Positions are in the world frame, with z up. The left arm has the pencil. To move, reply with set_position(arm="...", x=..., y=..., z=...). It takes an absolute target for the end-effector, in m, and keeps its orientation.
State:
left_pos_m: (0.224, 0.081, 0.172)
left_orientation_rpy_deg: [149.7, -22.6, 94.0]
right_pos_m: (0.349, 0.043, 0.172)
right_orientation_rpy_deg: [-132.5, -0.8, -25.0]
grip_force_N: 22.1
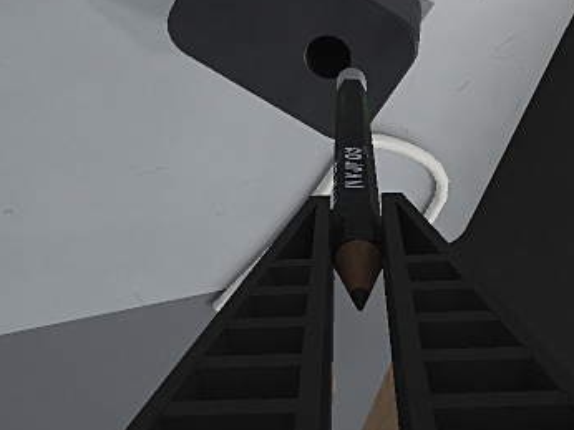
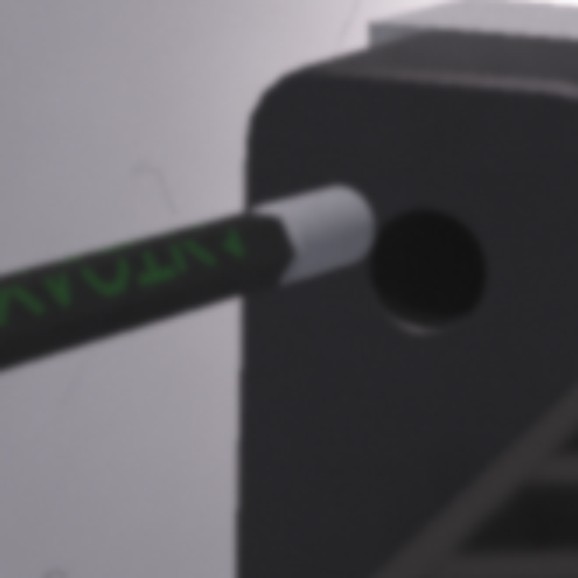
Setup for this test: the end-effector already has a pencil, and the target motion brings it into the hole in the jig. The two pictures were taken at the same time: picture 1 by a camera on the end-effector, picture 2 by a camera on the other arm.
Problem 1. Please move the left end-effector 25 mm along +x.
set_position(arm="left", x=0.249, y=0.081, z=0.172)
